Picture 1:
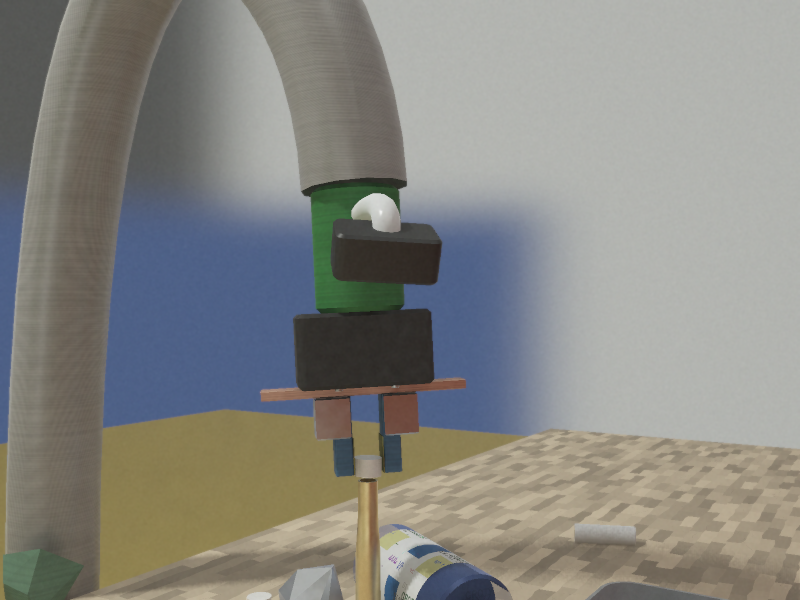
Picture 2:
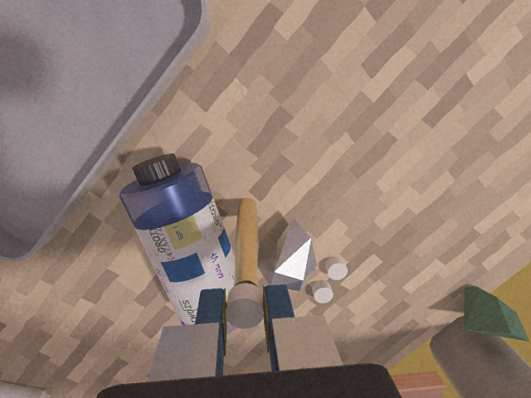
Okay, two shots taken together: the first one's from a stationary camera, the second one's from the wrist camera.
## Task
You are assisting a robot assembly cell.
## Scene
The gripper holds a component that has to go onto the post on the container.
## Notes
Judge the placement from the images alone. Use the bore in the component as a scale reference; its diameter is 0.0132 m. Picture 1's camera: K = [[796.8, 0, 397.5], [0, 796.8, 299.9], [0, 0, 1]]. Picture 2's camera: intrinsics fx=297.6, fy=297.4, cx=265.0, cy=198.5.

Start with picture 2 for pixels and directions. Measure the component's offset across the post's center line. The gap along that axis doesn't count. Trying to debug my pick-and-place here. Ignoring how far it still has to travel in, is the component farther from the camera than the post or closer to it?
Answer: Farther
